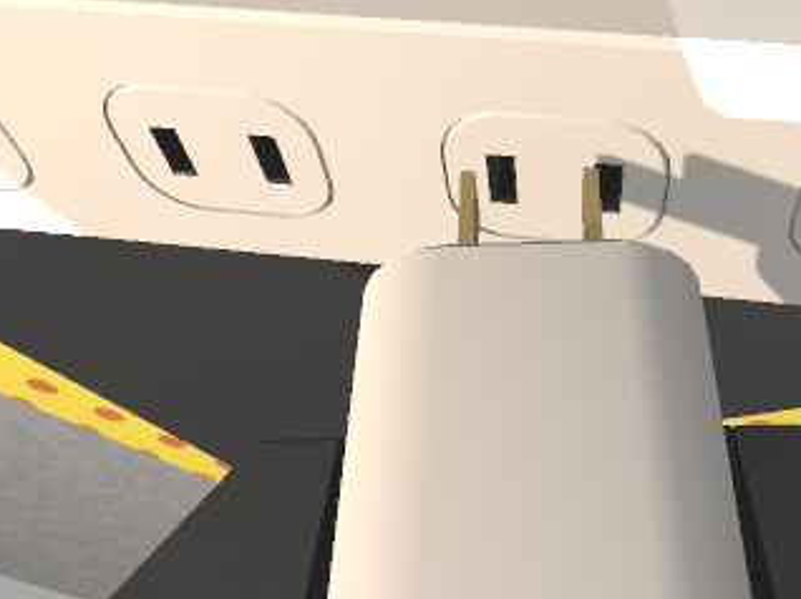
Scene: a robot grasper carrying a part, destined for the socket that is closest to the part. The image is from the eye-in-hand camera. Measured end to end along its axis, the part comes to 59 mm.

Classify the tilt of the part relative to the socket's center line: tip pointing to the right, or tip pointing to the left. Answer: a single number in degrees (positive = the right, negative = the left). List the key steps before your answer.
Tip at (529, 188)
30 mm back along its center line: (535, 435)
If it were straight, that would be at (481, 439)
The difference has a component of 52.5 px to the right
At about 11.37 px/mm, that's 52.5 / 11.37 = 4.6 mm
Its tail end leans asin(4.6 / 30) = 9° that way, so its tip points to the left
Answer: -9
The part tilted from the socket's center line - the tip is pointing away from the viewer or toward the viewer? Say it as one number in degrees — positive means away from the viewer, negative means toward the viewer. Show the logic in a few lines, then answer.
If it were straight, the part would be seen about 48° from end-on
It's seen about 45° from end-on
Its tail end leans 48 - 45 = 3° toward the viewer, so its tip points away from the viewer
Answer: 3
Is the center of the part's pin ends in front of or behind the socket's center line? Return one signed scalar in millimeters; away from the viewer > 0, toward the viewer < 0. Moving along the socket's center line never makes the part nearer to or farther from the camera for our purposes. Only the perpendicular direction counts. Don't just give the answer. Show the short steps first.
Tip at (529, 188), socket at (554, 184)
Gap along the axis ≈ 8.3 mm
Pushed straight in, it lands at (540, 133)
Its miss has a component of 47.1 px toward the viewer
Scale that way ≈ 6.15 px/mm
Offset = 47.1 / 6.15 = 7.7 mm
Answer: -7.7
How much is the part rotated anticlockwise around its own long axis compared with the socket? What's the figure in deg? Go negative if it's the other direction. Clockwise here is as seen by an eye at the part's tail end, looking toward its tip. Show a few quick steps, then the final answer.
Across its tip, its midline runs from (463, 190) to (596, 186)
Matched to the socket, that would run from (463, 190) to (596, 186)
So it's rolled about 0°
Answer: 0
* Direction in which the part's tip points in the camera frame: [-0.02, -0.83, 0.56]
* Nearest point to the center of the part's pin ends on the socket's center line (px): (545, 237)
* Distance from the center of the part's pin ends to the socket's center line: 8.1 mm
